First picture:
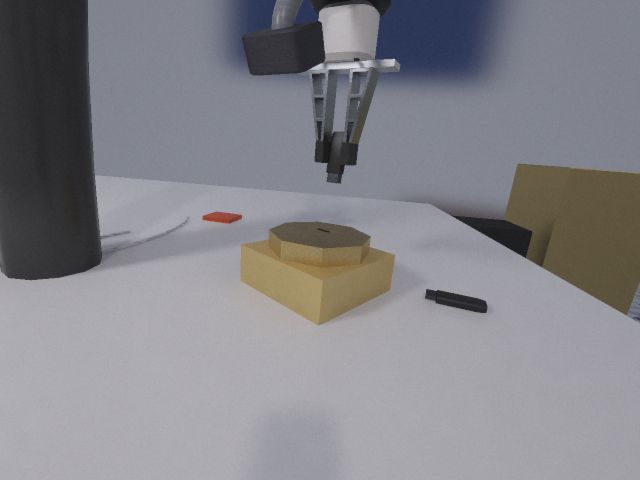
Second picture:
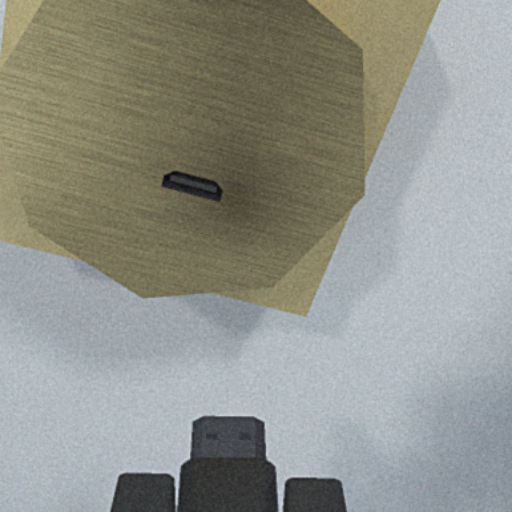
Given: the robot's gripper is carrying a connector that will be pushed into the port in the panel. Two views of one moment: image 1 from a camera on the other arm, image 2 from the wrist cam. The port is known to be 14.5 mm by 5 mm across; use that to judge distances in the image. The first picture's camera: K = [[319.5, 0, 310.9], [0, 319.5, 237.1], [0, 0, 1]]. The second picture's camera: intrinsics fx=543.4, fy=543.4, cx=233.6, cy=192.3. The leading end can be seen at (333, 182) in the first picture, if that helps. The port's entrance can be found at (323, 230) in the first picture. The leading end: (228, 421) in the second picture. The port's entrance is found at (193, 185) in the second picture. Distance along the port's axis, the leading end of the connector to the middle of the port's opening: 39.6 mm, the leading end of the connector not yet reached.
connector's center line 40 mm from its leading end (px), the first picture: (339, 140)
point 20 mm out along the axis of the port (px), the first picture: (325, 208)
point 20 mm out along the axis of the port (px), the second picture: (184, 225)
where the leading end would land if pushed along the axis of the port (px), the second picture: (232, 300)
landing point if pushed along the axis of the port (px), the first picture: (329, 222)
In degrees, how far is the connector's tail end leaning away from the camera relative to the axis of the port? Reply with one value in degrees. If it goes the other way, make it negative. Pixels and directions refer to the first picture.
10
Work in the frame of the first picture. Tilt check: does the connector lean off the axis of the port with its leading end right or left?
left
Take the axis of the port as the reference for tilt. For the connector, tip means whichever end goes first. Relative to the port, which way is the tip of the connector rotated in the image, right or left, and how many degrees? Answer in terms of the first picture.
Left, 4 degrees
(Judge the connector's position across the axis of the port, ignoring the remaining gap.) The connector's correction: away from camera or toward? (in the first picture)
Toward the camera.
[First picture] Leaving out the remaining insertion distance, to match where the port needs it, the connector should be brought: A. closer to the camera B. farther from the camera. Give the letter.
A
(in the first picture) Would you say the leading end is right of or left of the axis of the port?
right
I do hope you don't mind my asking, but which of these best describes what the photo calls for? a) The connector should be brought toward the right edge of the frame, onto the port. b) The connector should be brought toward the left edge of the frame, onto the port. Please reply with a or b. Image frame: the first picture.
b
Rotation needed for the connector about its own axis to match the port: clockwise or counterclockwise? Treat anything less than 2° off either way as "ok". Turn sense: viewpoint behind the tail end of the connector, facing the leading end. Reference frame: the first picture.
clockwise
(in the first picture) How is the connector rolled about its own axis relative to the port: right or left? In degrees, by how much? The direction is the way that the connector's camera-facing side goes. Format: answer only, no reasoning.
right, 15°
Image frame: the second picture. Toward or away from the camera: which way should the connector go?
Toward the camera
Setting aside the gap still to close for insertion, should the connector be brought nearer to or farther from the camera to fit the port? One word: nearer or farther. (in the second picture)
nearer
